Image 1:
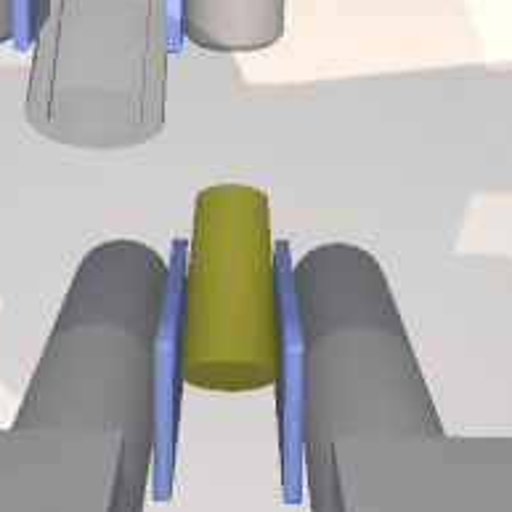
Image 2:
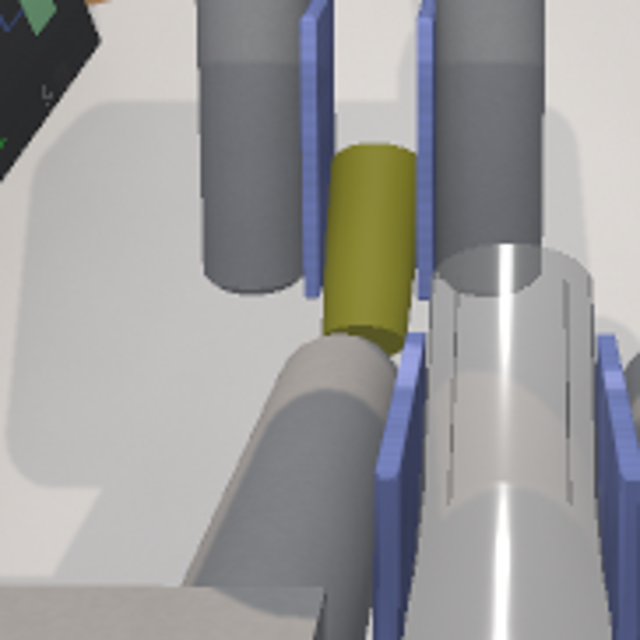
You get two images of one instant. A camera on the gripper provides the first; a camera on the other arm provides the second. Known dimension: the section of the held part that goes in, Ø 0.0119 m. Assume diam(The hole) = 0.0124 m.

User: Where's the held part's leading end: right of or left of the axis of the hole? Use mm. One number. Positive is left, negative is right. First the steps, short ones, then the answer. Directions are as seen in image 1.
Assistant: Tip at [232, 200], hole at [94, 119]
Gap along the axis ≈ 2.5 mm
Pushed straight in, it lands at [232, 183]
Its miss has a component of 140.4 px right
Scale that way ≈ 7.26 px/mm
Offset = 140.4 / 7.26 = 19.3 mm
=> -19.3
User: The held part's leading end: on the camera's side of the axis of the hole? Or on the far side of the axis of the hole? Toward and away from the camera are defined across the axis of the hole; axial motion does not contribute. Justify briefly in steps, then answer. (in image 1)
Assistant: Image 1: tip at [232, 200], hole at [94, 119]
Image 2: tip at [364, 342], hole at [511, 284]
Let g be the gap along the axis, d the offset away from image 1's camera, and s the offset to the right in image 1
s ≈ 19.3 mm
In image 1 it looks 9.8 mm out along the axis: 0.9 g + 0.43 d - 0.03 s = 9.8
In image 2 it looks -7.0 mm out along the axis: 0.89 g - 0.46 d - 0.03 s = -7.0
Solving: g = 2.5 mm, d = 18.8 mm
=> far side
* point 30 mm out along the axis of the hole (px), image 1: [71, 360]
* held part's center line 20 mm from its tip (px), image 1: [229, 342]
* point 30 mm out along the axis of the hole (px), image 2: [514, 64]
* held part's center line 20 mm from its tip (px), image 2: [375, 195]
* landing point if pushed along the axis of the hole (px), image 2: [362, 362]
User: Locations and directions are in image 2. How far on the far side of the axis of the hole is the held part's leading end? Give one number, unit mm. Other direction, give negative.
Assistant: 21.0
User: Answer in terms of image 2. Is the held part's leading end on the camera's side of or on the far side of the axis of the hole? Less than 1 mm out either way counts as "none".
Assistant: far side
